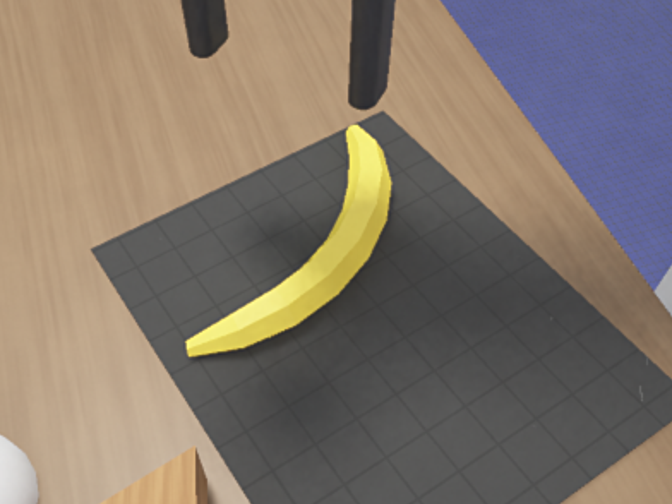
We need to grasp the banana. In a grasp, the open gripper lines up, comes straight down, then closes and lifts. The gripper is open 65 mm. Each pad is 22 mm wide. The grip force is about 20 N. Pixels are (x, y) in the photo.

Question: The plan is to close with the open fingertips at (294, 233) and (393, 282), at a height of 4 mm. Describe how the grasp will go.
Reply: It's held firmly, and lifts cleanly.
